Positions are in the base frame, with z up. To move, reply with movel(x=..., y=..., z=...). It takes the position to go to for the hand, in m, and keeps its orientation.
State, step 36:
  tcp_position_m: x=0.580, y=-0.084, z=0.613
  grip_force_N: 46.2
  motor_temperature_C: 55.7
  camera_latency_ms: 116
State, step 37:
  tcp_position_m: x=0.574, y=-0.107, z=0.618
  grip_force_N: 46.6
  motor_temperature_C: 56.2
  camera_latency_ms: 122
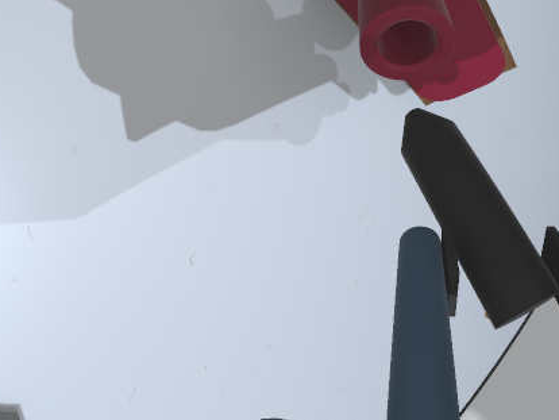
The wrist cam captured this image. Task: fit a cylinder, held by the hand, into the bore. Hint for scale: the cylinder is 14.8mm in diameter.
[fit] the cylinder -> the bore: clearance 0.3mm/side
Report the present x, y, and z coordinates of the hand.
x=0.574, y=-0.107, z=0.618
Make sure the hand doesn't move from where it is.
movel(x=0.574, y=-0.107, z=0.618)
